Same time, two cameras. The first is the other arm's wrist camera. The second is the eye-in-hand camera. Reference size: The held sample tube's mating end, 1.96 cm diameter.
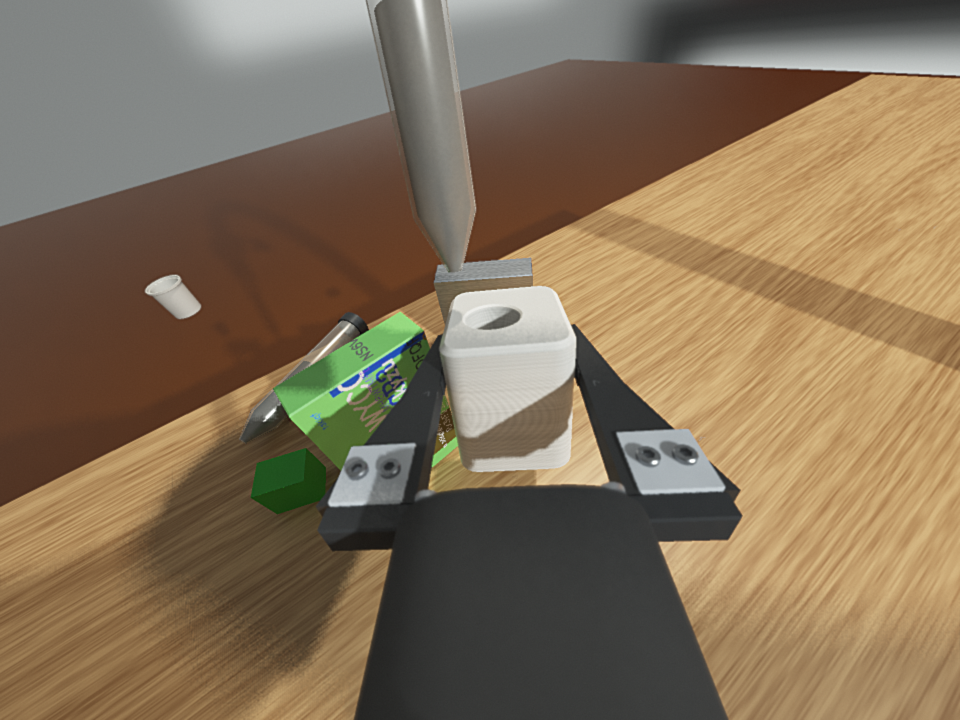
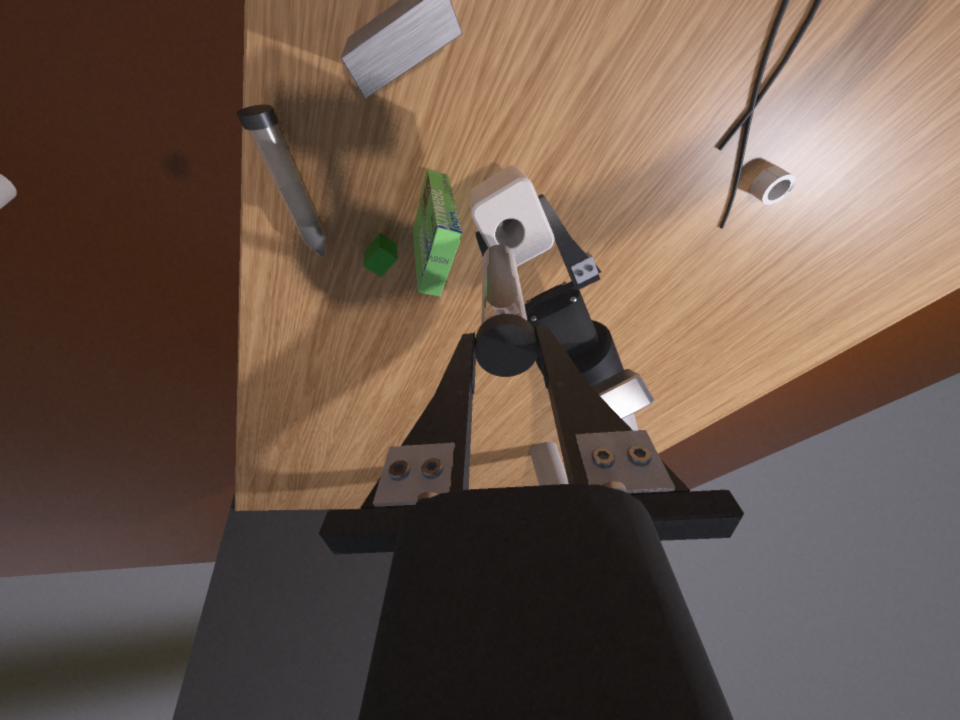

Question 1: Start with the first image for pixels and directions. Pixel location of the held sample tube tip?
(454, 270)
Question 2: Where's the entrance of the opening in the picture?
(492, 315)
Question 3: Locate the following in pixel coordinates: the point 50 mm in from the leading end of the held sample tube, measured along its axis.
(421, 83)
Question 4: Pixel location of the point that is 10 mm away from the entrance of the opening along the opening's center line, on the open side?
(489, 289)
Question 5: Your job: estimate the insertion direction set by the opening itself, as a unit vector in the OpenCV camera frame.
[0.10, 0.85, 0.52]
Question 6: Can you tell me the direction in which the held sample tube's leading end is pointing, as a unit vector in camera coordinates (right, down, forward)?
[0.14, 0.87, 0.47]
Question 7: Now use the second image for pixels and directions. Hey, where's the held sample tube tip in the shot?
(497, 251)
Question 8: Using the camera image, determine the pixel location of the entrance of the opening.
(509, 234)
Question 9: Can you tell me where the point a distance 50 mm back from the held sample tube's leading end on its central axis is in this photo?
(500, 281)
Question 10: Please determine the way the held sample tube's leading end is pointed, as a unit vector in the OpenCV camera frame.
[0.02, -0.58, 0.82]
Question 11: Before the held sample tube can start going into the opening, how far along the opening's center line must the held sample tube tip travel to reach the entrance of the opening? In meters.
0.0177 m
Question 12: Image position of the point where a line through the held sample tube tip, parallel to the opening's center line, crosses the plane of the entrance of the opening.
(495, 242)
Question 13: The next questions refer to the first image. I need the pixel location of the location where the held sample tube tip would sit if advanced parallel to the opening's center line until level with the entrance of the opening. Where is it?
(461, 318)
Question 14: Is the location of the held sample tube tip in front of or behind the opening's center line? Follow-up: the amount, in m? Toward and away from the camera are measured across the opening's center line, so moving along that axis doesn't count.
Behind, 0.0008 m
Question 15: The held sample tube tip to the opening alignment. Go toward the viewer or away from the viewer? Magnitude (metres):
Toward, 0.0008 m
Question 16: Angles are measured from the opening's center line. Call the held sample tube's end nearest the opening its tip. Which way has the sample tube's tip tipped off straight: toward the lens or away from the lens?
Toward the lens, by 3°.
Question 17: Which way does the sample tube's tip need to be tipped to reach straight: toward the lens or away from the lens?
Away from the lens, by 3°.
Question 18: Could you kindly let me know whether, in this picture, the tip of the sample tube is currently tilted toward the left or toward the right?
The tip is tilted toward the right.
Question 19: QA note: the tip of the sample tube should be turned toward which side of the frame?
Left
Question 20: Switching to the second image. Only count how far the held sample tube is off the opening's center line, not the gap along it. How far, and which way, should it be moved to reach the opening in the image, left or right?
10.9 mm right
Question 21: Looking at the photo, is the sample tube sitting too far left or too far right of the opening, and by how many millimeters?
Too far left, 10.9 mm
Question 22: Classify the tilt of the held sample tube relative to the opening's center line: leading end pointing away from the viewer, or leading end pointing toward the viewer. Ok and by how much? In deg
Away, 3°
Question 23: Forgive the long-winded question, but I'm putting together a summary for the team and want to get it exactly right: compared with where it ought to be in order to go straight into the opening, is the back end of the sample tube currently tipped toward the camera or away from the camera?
Toward
